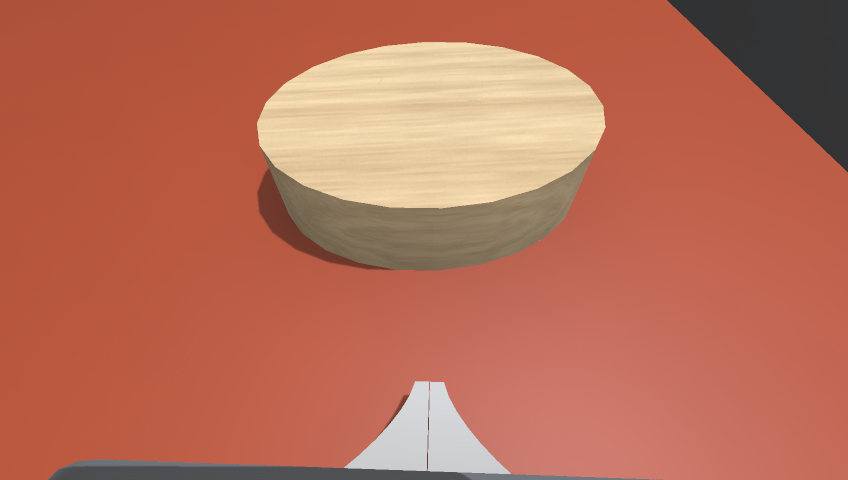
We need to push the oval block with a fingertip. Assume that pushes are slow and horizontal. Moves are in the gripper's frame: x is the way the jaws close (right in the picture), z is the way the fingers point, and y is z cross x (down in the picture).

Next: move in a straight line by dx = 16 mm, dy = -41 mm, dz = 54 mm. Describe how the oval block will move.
It slides, and turns counterclockwise by about 15° (seen from above).

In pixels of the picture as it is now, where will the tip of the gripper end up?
(481, 193)

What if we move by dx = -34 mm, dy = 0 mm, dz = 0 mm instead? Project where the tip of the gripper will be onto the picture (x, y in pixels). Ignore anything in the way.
(305, 384)

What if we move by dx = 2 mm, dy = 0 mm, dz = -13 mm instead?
(437, 423)

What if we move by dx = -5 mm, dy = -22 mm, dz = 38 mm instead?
(416, 261)

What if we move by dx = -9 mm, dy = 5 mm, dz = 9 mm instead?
(399, 383)
